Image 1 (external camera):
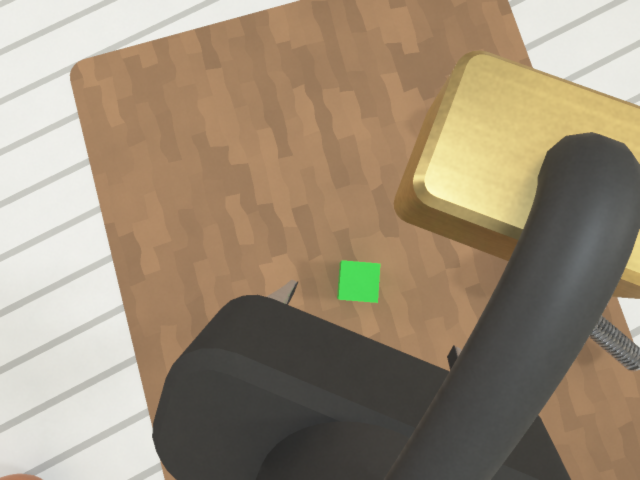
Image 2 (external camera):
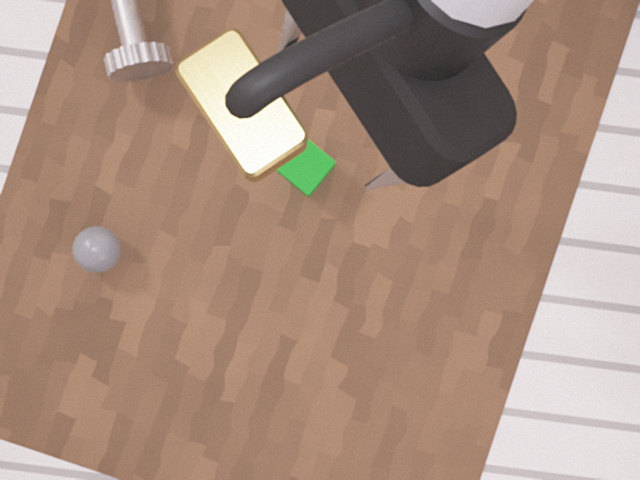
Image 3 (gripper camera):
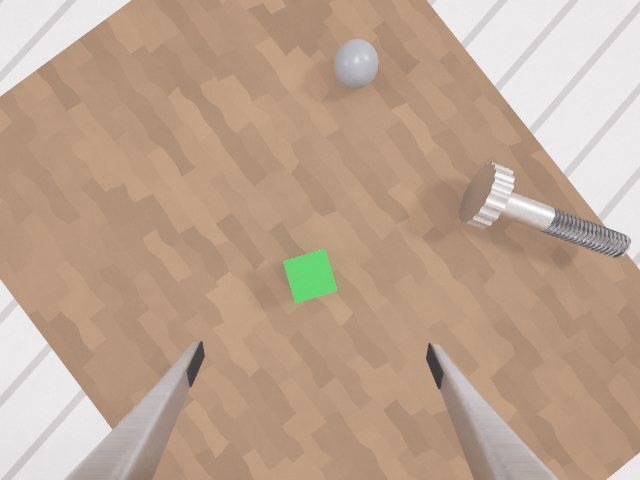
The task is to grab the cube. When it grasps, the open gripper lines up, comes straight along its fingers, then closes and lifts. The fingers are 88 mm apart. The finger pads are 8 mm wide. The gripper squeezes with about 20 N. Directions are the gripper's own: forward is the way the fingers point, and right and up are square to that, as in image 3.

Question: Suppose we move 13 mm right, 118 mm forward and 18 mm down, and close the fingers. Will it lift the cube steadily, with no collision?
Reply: Yes

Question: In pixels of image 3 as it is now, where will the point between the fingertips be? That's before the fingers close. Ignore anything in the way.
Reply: [334, 258]
